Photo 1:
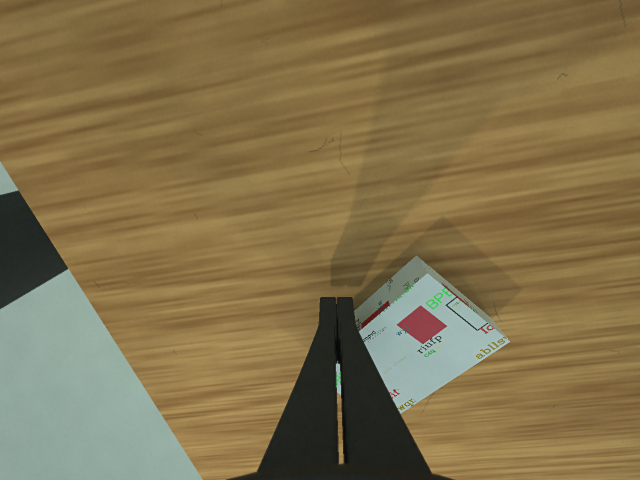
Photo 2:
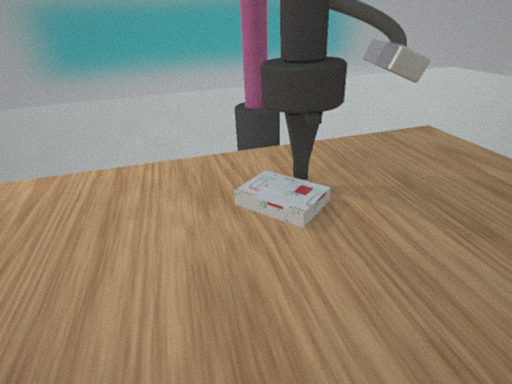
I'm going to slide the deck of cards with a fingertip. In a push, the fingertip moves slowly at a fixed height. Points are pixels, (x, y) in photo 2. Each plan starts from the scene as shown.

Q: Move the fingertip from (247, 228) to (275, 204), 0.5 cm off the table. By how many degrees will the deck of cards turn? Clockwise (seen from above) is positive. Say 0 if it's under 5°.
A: 0

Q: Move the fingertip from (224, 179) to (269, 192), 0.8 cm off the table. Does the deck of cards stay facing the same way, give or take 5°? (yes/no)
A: yes

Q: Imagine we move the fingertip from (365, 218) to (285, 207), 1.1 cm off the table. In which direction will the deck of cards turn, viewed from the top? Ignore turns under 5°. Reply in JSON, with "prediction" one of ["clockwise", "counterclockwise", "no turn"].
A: {"prediction": "clockwise"}

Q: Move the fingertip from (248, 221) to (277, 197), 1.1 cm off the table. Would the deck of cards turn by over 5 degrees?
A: No.

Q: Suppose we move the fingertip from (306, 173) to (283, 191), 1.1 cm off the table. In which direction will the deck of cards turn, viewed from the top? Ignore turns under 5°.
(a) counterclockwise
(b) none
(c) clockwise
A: b

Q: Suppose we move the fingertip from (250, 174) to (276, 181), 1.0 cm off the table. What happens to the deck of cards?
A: It slides, and turns clockwise by about 20° (seen from above).

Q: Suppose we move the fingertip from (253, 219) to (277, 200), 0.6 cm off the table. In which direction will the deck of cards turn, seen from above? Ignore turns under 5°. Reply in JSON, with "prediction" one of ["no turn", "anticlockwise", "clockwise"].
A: {"prediction": "no turn"}

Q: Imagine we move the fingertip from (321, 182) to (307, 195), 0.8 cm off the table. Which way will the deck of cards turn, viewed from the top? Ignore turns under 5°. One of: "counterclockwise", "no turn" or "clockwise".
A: clockwise
